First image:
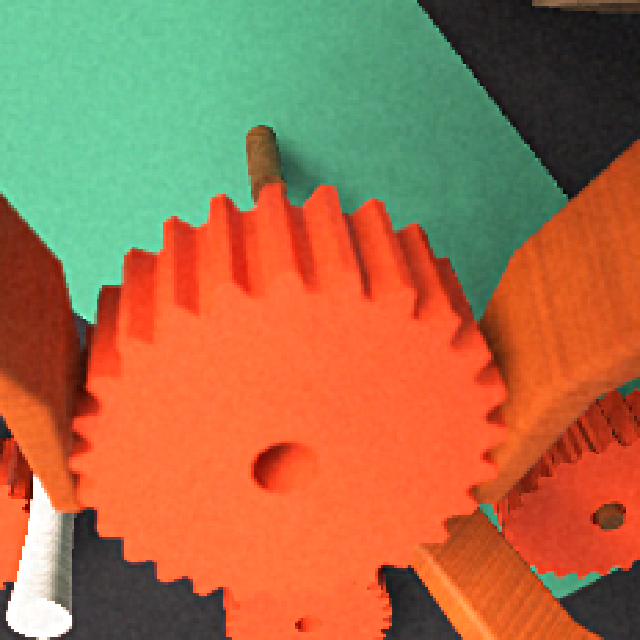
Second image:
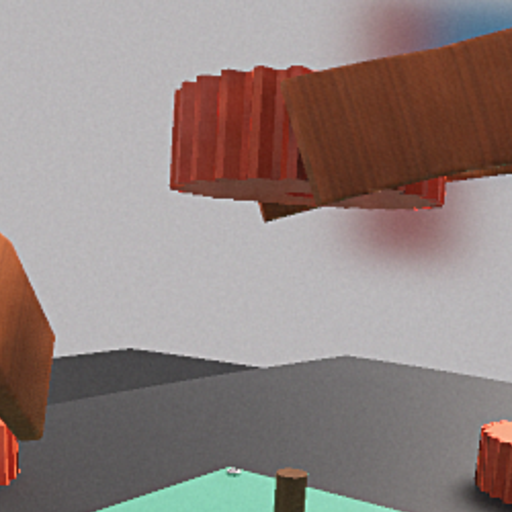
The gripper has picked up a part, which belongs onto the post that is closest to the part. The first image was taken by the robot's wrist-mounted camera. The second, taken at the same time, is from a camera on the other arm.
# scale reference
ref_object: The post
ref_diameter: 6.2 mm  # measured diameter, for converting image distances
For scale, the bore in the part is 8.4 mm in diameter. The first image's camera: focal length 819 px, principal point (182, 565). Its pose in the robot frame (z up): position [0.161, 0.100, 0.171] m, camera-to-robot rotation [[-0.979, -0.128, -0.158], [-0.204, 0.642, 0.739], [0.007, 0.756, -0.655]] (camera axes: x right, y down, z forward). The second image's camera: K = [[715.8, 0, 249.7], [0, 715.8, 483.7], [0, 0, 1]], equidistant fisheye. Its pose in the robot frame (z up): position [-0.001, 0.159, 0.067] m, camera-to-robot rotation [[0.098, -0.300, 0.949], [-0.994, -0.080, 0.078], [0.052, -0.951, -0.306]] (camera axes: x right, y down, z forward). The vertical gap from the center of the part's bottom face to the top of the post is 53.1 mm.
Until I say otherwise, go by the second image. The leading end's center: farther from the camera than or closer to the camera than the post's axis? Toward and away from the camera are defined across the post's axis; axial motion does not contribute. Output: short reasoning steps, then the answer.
The second image: leading end at (306, 195), post at (291, 472)
The first image: leading end at (273, 375), post at (269, 192)
Let g be the gap along the axis, d the offset away from the second image's camera, and s the offset to the right in the second image
s ≈ -0.6 mm
In the second image it looks 51.9 mm out along the axis: 0.96 g + 0.29 d = 51.9
In the first image it looks -3.4 mm across the axis (right is positive): -0.91 d + 0.41 s = -3.4
Solving: g = 53.0 mm, d = 3.5 mm
Final answer: Farther
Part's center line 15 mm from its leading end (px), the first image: (282, 450)
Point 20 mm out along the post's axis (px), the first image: (278, 250)
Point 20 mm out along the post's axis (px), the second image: (299, 370)
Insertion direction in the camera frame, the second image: [-0.05, 0.95, 0.31]
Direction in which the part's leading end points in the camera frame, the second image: [-0.05, 0.95, 0.31]
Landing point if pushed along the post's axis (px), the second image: (289, 467)
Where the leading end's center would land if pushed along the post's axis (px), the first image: (249, 192)

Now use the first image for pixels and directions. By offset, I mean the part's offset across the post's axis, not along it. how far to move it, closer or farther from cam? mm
farther, 0.8 mm

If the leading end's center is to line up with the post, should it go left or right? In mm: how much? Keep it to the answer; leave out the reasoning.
Right, 3.4 mm

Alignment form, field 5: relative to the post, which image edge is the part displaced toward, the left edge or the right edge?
Left edge
